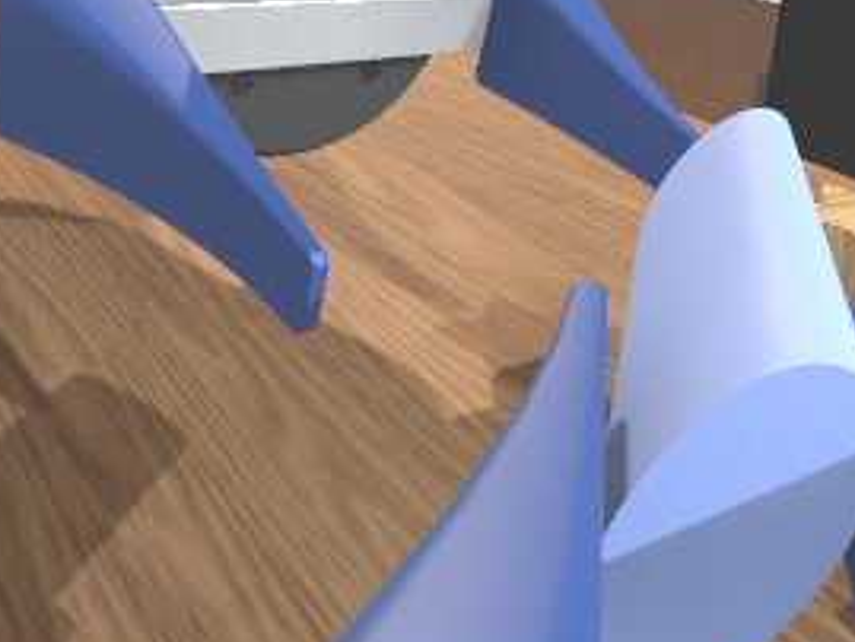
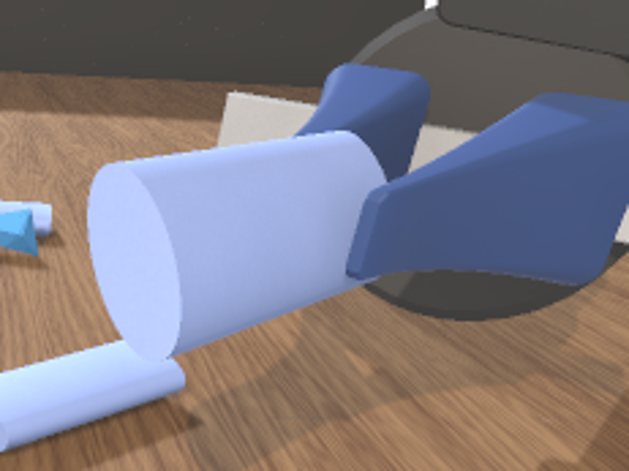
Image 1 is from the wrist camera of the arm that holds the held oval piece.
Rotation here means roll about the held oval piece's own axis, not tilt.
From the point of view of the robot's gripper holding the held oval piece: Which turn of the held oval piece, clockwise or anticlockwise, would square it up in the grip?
Anticlockwise
